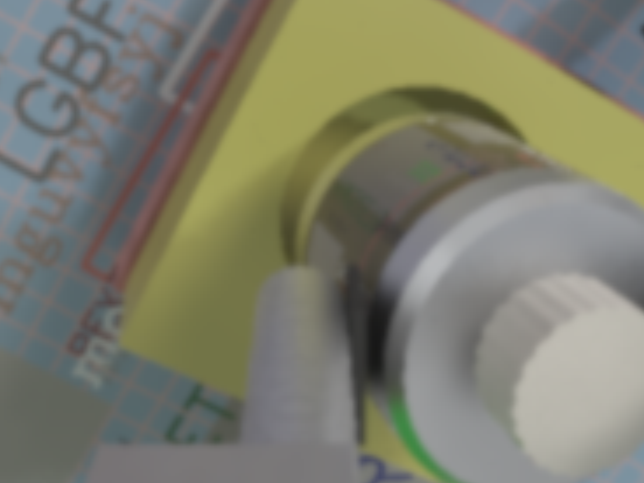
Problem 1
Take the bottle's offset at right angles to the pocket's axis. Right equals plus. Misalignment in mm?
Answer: -1.5 mm
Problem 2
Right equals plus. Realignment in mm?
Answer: 1.5 mm
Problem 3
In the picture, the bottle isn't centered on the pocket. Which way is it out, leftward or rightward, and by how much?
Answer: Leftward, 1.5 mm
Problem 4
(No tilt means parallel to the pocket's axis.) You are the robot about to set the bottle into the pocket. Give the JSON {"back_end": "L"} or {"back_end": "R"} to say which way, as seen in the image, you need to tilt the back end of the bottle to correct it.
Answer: {"back_end": "L"}
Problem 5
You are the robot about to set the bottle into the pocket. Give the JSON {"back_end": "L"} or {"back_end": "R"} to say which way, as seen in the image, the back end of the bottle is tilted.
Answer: {"back_end": "R"}
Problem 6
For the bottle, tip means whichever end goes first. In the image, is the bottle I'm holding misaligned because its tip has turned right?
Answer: No
